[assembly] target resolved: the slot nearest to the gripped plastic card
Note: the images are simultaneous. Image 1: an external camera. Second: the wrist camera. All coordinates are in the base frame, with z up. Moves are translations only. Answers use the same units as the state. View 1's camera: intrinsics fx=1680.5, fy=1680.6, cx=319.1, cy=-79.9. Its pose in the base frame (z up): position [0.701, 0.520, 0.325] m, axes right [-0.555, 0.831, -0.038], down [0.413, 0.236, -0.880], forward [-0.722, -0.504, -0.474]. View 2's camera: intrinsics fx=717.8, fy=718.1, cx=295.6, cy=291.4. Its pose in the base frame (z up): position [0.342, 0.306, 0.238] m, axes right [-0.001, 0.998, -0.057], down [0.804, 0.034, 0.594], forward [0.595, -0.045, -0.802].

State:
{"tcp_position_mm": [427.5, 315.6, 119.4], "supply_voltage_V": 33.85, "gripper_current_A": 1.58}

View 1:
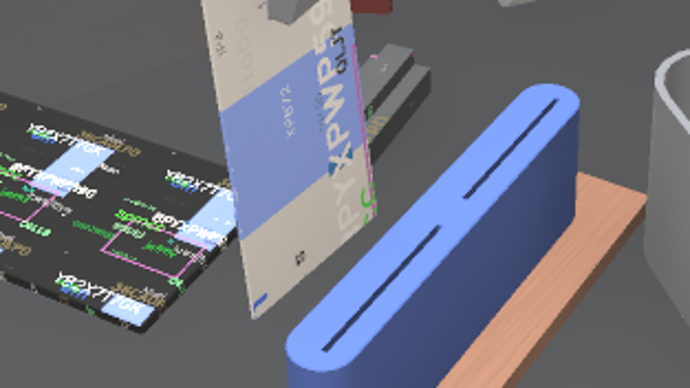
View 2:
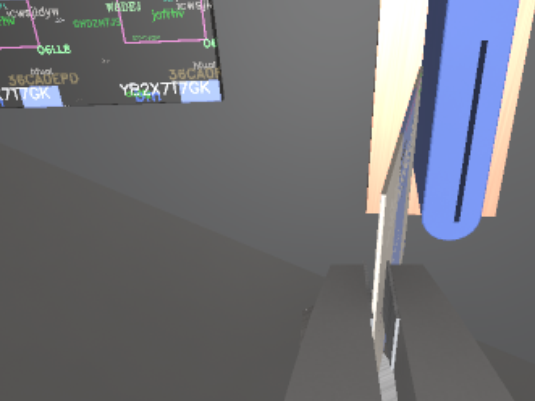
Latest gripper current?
1.58 A
